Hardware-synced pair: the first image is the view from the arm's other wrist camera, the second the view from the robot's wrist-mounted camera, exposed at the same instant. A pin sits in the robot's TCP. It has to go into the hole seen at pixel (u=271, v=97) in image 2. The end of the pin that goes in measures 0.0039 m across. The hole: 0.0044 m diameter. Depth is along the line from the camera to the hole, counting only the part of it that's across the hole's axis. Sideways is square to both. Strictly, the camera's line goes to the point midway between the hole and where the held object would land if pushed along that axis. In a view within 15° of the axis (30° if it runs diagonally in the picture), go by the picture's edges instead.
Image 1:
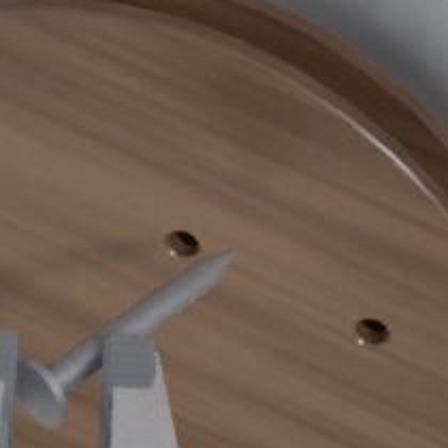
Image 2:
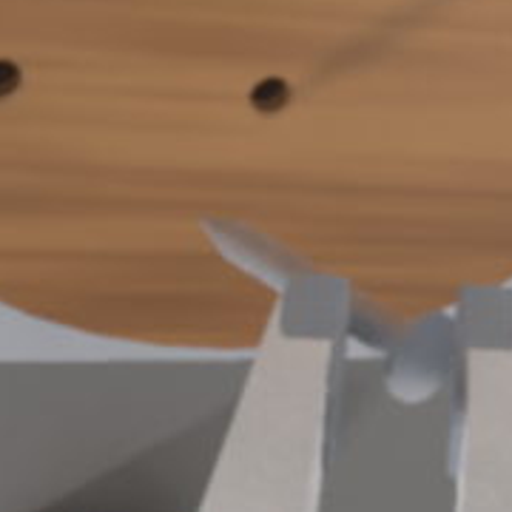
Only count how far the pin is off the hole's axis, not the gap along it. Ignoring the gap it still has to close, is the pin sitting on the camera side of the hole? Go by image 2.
No
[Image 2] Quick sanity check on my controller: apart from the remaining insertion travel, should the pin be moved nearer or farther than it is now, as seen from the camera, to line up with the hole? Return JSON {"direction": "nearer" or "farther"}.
{"direction": "nearer"}
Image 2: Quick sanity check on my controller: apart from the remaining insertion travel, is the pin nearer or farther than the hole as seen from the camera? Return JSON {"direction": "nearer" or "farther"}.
{"direction": "farther"}
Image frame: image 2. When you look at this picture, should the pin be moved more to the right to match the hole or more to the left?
right
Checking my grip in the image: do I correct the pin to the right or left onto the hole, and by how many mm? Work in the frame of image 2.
Right, 11.5 mm
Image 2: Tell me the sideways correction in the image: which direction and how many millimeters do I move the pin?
Right, 11.5 mm
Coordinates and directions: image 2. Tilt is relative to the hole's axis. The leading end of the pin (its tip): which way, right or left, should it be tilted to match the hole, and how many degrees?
Right, 25°
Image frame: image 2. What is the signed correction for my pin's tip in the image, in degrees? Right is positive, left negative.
25°
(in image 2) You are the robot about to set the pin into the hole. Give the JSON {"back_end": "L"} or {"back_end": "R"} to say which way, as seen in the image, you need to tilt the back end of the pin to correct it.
{"back_end": "L"}
